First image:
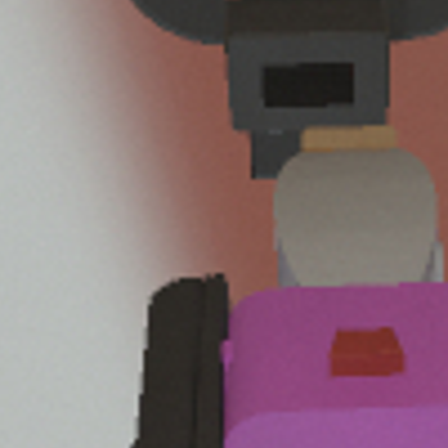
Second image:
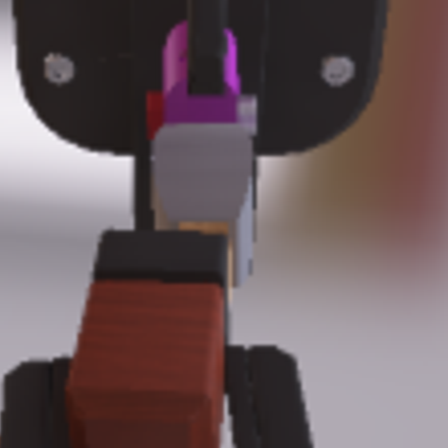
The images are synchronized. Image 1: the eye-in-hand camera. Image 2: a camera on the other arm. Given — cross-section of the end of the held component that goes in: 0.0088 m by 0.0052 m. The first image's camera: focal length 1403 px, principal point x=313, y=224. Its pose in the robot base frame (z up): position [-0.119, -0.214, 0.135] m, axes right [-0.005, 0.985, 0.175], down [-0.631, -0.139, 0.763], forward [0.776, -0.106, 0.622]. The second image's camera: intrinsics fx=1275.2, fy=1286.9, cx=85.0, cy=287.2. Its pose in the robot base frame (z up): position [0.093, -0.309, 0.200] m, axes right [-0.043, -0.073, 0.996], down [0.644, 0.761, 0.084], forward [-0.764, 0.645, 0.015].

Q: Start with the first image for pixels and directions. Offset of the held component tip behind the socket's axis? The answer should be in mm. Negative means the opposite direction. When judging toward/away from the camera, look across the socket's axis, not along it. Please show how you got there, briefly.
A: The first image: tip at x=349, y=146, socket at x=308, y=85
The second image: tip at x=204, y=287, socket at x=167, y=292
Let g be the gap along the axis, d the offset away from the first image's camera, and s the offset to the right in the first image
s ≈ 3.6 mm
In the first image it looks 6.0 mm out along the axis: 0.63 g + 0.77 d - 0.02 s = 6.0
In the second image it looks 3.7 mm across the axis (right is positive): 0.99 d + 0.13 s = 3.7
Solving: g = 5.6 mm, d = 3.3 mm
Answer: +3.3
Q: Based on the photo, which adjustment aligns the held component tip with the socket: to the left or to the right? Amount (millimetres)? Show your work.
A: Tip at x=349, y=146, socket at x=308, y=85
Gap along the axis ≈ 5.5 mm
Pushed straight in, it lands at x=346, y=109
Its miss has a component of 37.1 px to the right
Scale that way ≈ 10.15 px/mm
Offset = 37.1 / 10.15 = 3.7 mm
Answer: left, 3.7 mm
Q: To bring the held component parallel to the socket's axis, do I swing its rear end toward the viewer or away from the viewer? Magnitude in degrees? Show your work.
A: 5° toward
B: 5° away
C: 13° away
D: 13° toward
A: If it were straight, the held component would be seen about 42° from end-on
It's seen about 37° from end-on
Its rear end leans 42 - 37 = 5° toward the viewer, so its tip points away from the viewer
Answer: B
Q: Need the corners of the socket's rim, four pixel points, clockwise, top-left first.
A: x=261, y=64, x=354, y=62, x=354, y=105, x=263, y=108
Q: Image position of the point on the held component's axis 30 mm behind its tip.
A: x=364, y=371
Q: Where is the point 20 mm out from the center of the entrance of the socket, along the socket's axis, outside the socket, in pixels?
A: x=313, y=231
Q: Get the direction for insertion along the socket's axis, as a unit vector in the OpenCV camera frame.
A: [-0.02, -0.71, 0.71]
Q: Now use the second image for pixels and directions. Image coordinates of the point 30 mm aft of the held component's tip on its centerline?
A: x=201, y=131
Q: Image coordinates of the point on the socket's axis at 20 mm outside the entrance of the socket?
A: x=184, y=177
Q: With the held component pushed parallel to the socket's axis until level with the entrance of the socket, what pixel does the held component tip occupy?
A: x=200, y=322
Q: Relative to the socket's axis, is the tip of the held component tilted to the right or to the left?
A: right
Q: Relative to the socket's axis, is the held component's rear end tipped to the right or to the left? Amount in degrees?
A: left, 5°
